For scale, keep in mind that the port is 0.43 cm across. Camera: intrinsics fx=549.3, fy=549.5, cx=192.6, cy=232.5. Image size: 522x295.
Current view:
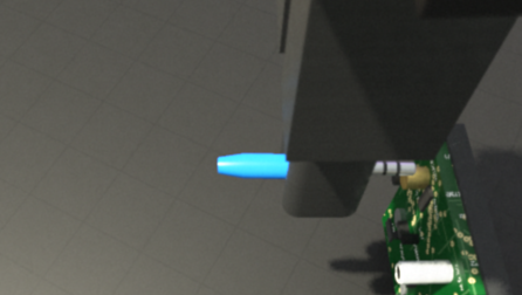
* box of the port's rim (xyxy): [396, 266, 401, 280]
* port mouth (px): (398, 273)
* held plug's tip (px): (414, 169)

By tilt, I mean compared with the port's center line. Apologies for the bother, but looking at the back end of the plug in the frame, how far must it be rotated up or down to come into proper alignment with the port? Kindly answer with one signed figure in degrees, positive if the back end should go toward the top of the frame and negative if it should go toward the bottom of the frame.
-4°

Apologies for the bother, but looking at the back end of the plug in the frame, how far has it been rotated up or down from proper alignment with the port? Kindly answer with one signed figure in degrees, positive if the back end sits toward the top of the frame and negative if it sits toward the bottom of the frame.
+4°
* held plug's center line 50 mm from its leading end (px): (228, 165)
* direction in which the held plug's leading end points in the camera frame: [1.00, 0.03, -0.07]
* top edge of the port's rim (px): (398, 266)
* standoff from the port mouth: 2 mm
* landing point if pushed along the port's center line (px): (422, 168)

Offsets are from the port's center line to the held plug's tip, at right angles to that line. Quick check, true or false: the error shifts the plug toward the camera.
True

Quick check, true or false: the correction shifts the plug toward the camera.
False
